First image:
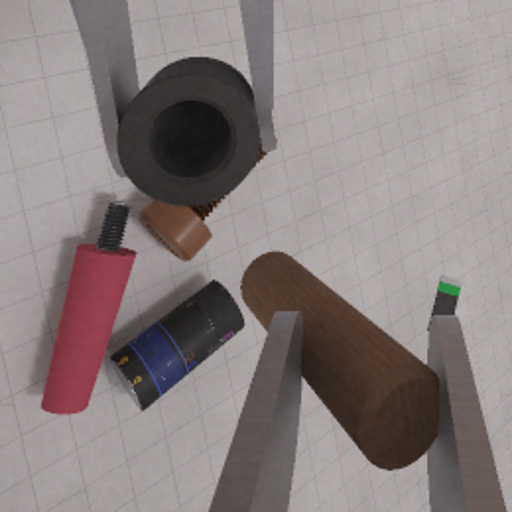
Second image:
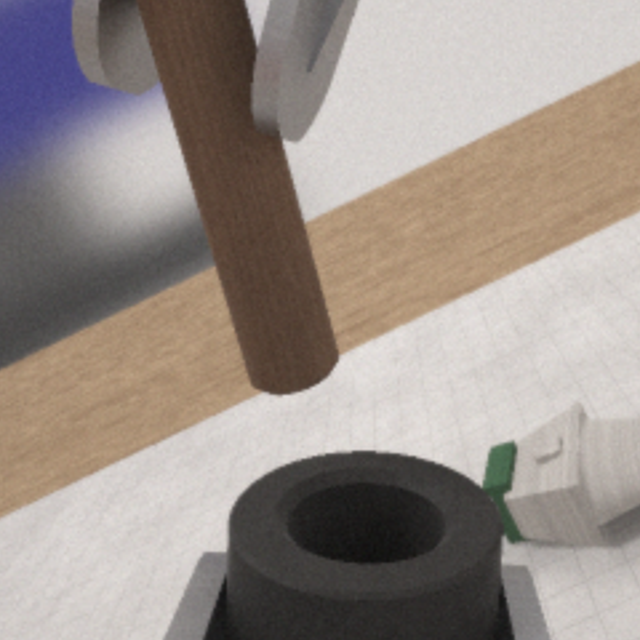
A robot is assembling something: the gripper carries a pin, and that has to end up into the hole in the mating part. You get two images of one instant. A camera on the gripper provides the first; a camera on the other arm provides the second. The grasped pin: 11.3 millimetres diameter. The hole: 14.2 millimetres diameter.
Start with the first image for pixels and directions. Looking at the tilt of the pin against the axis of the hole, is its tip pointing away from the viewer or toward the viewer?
away
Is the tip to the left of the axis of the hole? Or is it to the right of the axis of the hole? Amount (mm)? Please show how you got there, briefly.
Tip at (269, 280), hole at (190, 140)
Gap along the axis ≈ 1.4 mm
Pushed straight in, it lands at (268, 277)
Its miss has a component of 85.1 px to the right
Scale that way ≈ 5.65 px/mm
Offset = 85.1 / 5.65 = 15.1 mm
=> right, 15.1 mm
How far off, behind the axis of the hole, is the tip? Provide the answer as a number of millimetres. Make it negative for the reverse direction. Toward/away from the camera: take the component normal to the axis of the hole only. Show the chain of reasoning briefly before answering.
The first image: tip at (269, 280), hole at (190, 140)
The second image: tip at (297, 376), hole at (367, 510)
Let g be the gap along the axis, d the offset away from the first image's camera, and s the offset to the right in the first image
s ≈ 15.0 mm
In the first image it looks 21.2 mm out along the axis: 0.27 g + 0.93 d - 0.24 s = 21.2
In the second image it looks 15.1 mm out along the axis: 0.87 g + 0.48 d + 0.1 s = 15.1
Solving: g = 1.1 mm, d = 26.3 mm
=> 26.3
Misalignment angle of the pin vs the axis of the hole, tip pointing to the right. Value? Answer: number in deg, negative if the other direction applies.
-14
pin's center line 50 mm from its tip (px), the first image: (401, 413)
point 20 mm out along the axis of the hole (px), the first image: (178, 176)
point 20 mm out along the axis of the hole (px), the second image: (378, 292)
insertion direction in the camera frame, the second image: [-0.05, 0.99, 0.12]
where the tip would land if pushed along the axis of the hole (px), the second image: (297, 387)
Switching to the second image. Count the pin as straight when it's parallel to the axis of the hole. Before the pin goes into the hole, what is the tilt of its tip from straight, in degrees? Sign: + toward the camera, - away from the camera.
-5°
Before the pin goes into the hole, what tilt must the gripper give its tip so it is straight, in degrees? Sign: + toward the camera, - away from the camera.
+5°
